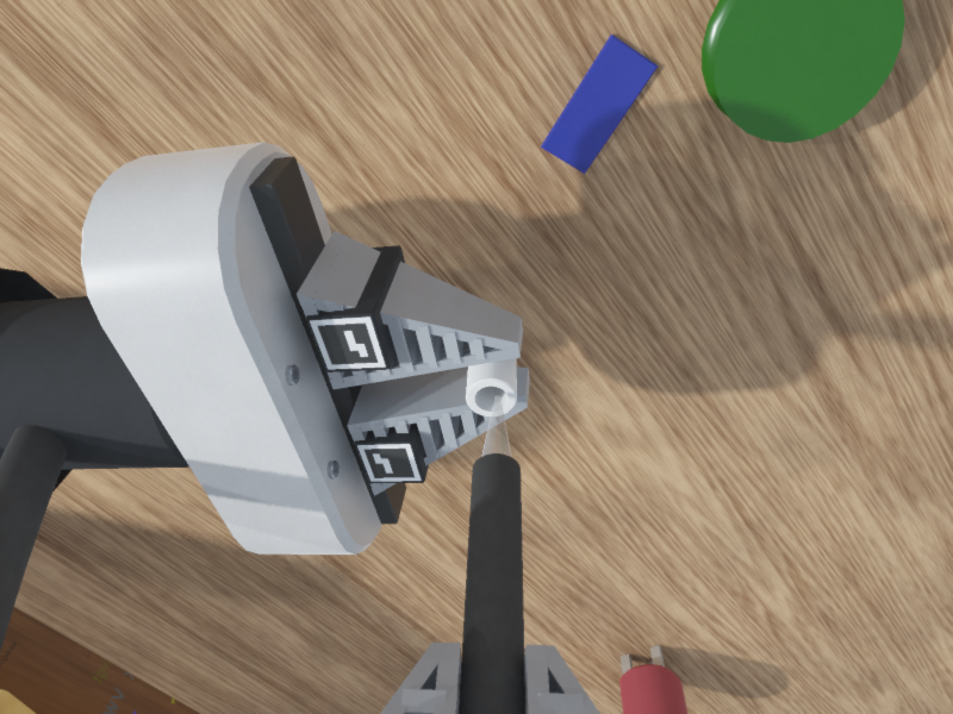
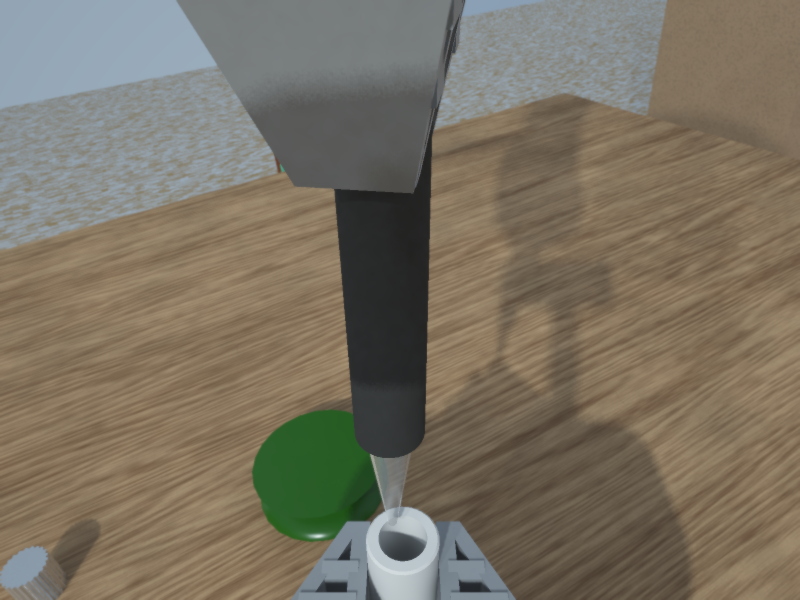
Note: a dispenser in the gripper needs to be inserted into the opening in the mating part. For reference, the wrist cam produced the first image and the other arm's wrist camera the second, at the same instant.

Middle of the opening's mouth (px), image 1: (491, 399)
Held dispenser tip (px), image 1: (497, 397)
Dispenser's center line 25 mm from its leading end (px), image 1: (496, 473)
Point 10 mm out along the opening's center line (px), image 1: (490, 426)
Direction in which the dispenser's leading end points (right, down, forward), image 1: [0.03, -0.62, 0.79]
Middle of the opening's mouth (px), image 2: (402, 537)
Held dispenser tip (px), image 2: (392, 522)
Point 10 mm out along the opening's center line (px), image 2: (402, 503)
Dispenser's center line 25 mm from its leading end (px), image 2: (389, 424)
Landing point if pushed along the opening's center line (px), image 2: (392, 528)
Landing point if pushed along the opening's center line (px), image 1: (497, 393)

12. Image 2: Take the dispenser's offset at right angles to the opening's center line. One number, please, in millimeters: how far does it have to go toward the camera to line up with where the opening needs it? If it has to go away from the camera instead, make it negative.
+1.9 mm

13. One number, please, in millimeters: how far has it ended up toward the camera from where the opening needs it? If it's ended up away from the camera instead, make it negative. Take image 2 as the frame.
-1.9 mm

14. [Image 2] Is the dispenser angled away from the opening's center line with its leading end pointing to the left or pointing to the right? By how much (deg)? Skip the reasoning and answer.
0°
